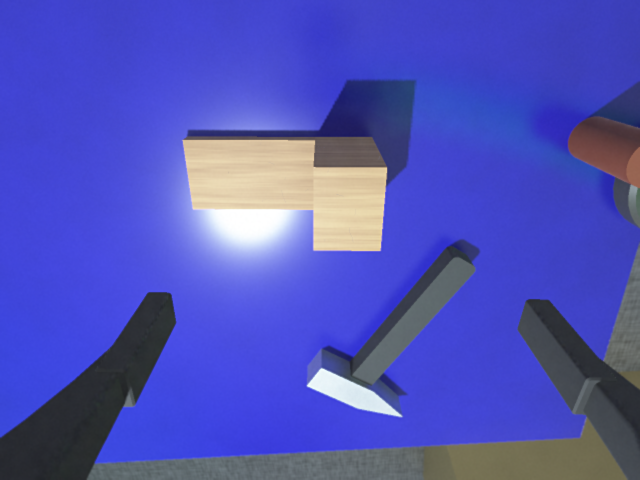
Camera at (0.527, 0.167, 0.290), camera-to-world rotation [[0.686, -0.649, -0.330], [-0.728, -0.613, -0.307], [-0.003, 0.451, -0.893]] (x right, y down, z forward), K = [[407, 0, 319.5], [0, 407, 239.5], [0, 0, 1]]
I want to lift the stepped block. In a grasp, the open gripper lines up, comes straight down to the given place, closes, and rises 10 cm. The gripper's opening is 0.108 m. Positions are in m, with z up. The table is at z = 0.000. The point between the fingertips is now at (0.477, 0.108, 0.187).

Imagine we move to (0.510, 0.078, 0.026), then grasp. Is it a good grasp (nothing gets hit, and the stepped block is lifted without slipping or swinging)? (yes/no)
no
